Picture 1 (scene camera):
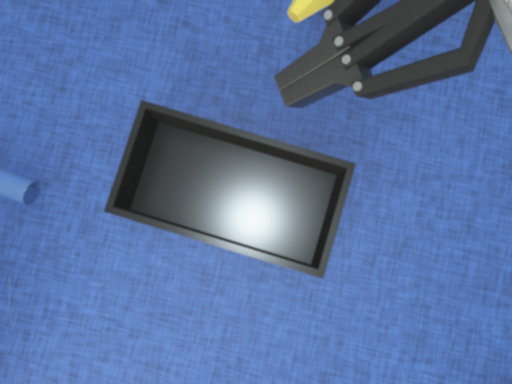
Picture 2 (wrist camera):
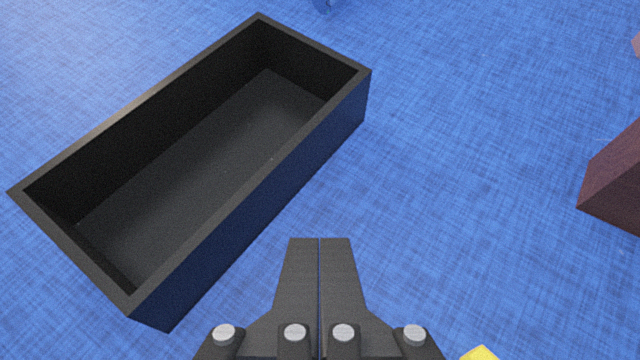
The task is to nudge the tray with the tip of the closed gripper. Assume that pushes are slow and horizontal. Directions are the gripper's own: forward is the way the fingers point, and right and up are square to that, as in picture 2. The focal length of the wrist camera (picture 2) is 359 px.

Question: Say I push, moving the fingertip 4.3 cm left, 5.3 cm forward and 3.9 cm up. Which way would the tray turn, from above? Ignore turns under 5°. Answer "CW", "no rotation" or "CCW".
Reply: CCW
